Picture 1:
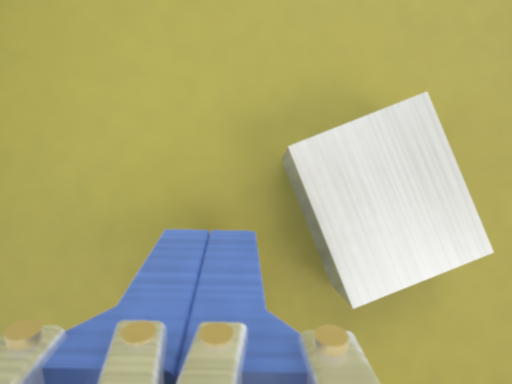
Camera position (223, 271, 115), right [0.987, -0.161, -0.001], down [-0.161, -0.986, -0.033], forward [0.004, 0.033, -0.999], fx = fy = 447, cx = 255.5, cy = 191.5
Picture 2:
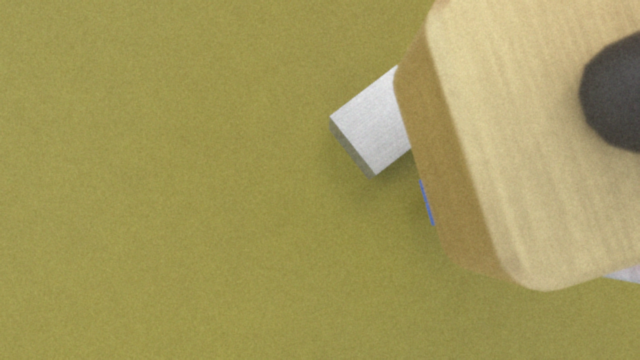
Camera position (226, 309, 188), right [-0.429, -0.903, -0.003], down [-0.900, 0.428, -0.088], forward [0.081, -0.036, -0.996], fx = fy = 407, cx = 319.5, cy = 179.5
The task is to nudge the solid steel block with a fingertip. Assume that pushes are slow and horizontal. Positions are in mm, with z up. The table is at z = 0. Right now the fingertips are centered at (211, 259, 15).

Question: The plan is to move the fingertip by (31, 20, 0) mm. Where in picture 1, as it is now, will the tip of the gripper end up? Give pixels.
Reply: (334, 157)

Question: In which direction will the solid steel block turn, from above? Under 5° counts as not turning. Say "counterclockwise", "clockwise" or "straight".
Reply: clockwise
